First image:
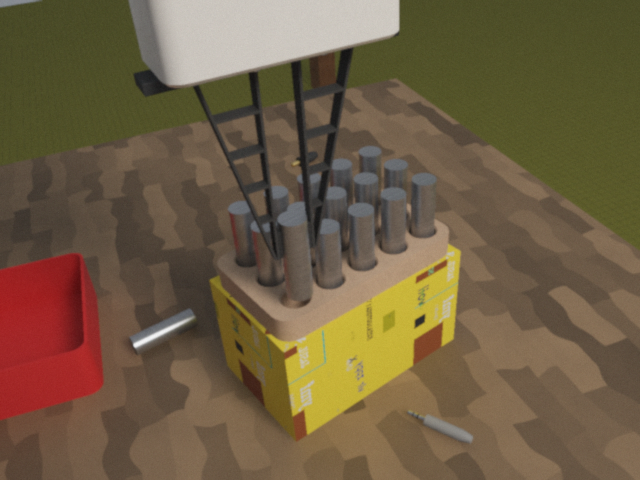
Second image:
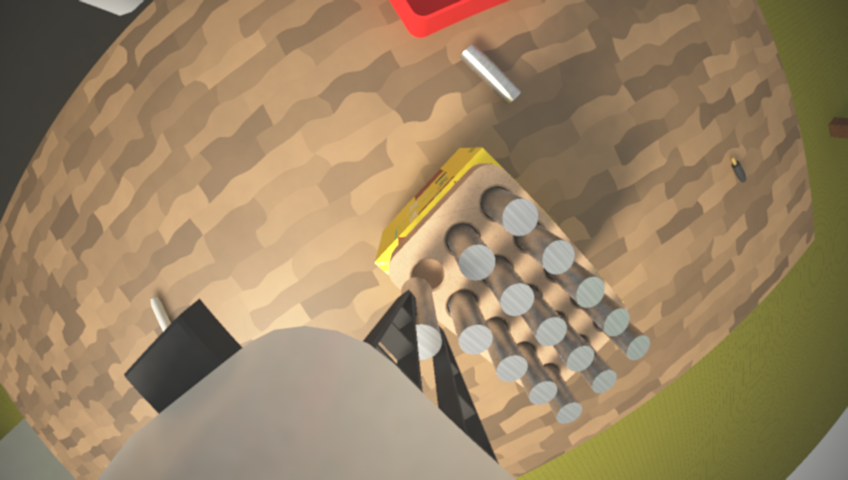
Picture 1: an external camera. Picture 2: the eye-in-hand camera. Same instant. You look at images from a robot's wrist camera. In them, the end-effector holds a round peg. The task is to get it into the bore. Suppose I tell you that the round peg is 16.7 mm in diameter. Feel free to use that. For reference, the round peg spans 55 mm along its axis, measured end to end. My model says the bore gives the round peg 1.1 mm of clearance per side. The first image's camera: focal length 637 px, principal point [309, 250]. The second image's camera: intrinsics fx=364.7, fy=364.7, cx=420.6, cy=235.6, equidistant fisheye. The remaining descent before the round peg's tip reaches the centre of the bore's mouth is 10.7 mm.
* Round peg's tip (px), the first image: [300, 292]
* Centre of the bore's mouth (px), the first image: [295, 297]
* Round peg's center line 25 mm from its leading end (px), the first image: [296, 260]
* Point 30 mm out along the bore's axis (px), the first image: [291, 260]
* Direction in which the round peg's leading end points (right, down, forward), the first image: [0.07, 0.80, 0.59]
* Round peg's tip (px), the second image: [416, 291]
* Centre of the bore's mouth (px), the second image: [428, 275]
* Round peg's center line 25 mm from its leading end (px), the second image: [418, 311]
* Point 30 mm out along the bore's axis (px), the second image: [432, 296]
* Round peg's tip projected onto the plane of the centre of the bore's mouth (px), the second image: [415, 284]
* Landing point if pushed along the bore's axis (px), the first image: [301, 305]
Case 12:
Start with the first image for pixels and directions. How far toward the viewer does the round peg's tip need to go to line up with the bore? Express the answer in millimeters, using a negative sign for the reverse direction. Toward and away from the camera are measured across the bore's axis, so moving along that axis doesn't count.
-8.3
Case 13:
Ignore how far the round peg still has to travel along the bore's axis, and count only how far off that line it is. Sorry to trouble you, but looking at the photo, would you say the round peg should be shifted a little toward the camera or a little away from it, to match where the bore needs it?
away
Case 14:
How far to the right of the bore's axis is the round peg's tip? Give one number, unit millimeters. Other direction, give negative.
3.3
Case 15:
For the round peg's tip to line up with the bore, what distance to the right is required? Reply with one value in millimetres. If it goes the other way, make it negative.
-3.3
